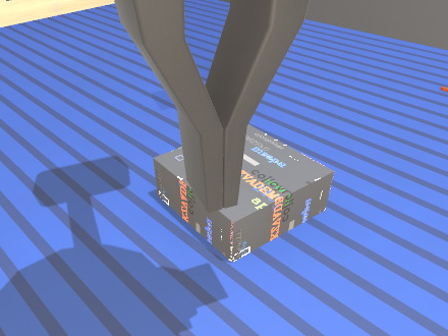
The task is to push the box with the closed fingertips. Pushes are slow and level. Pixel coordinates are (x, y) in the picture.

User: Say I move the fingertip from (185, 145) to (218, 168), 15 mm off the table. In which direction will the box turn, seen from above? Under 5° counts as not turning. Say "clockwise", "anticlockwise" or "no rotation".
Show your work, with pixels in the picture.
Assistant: In the picture, it goes mostly right.
The center of mass is at (239, 184).
The push's line passes through the center of mass.
Pushing right, through the center of mass, slides it with almost no turn.
Answer: no rotation
